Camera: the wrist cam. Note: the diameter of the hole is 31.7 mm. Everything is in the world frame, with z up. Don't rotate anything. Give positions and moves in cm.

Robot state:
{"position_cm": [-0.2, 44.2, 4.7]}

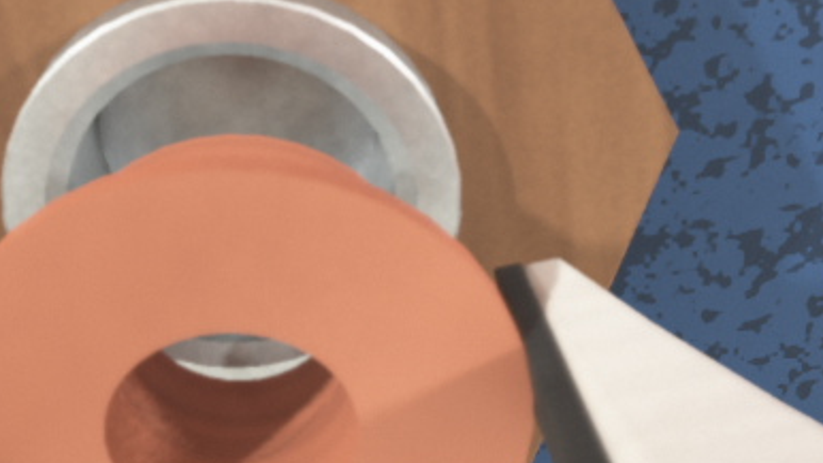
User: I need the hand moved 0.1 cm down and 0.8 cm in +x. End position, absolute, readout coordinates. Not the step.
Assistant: [0.6, 44.2, 4.6]
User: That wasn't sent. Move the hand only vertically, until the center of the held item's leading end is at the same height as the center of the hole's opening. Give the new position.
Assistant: [-0.2, 44.2, 3.8]
